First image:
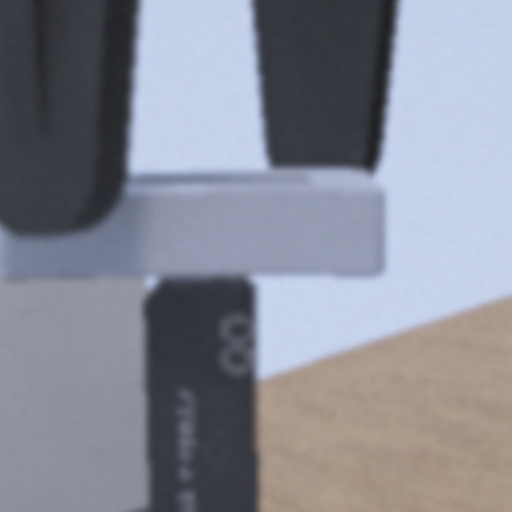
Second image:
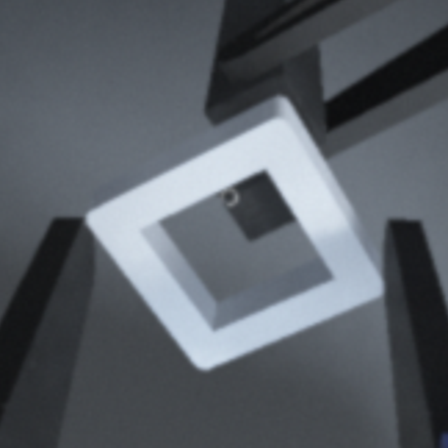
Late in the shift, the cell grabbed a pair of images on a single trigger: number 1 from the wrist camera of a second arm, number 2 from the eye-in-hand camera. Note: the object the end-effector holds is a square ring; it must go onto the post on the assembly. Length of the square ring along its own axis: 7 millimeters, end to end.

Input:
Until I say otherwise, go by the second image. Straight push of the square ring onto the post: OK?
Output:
Yes. It's lined up and straight, so push it straight on.
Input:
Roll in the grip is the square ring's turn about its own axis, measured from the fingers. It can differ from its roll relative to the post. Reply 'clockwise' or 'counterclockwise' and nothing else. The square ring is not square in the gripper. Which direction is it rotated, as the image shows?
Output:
counterclockwise
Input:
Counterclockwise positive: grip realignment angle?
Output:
-29°
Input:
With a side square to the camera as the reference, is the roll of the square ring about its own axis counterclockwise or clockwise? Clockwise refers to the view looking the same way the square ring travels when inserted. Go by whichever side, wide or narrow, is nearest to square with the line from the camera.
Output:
Counterclockwise
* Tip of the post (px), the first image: (202, 280)
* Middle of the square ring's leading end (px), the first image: (200, 255)
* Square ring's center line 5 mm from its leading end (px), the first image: (199, 202)
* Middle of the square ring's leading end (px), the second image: (240, 227)
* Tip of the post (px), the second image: (261, 208)
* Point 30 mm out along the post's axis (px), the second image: (254, 335)
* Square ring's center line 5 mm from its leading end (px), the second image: (238, 246)
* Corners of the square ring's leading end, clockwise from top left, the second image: (90, 190), (283, 91), (384, 263), (204, 342)
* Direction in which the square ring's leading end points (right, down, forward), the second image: [0.03, -0.55, 0.83]
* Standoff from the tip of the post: 2.0 mm
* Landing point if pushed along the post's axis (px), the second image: (240, 220)
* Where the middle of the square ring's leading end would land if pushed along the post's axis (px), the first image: (200, 275)
